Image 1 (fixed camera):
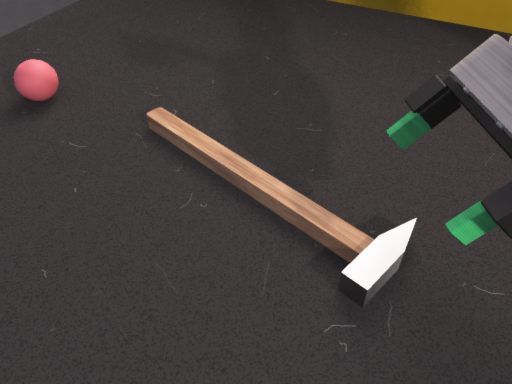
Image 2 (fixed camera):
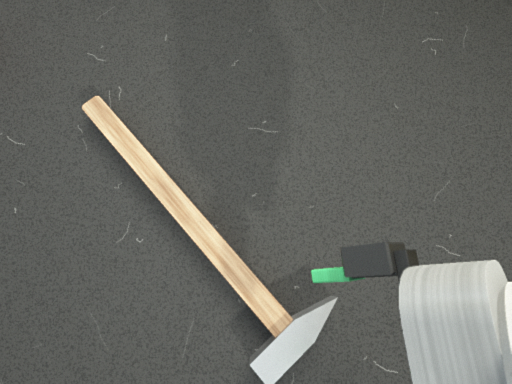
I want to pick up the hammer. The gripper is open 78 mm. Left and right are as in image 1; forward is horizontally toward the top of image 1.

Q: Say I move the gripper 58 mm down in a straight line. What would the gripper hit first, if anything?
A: Nothing
